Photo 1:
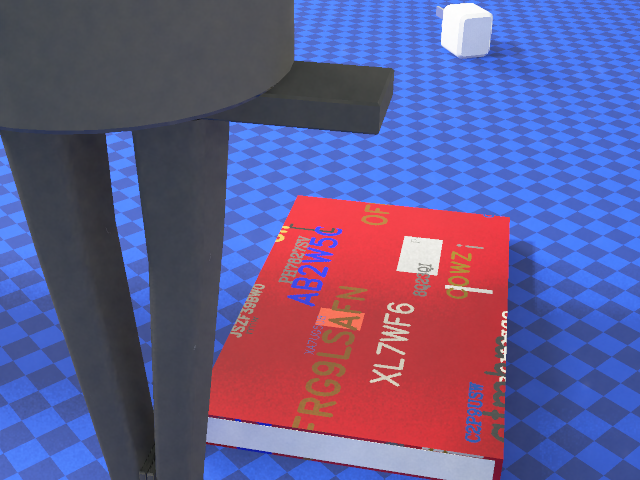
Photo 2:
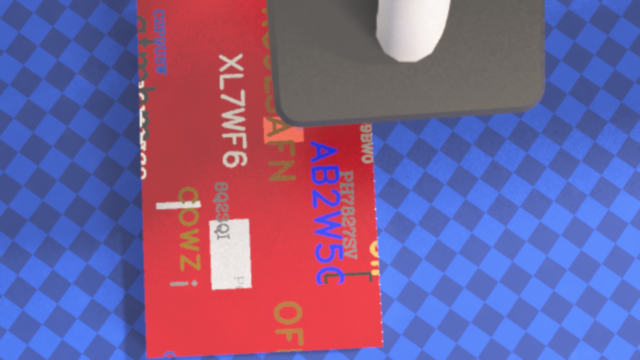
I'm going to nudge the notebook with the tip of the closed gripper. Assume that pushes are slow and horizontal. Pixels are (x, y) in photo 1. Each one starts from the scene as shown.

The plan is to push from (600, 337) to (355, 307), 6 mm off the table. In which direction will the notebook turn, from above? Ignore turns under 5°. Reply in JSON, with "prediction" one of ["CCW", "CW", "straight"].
{"prediction": "straight"}

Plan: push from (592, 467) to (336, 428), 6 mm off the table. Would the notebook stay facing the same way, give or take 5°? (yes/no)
no

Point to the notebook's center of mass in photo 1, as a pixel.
(377, 311)

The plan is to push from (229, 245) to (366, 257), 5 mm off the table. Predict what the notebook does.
It slides, and turns clockwise by about 25° (seen from above).
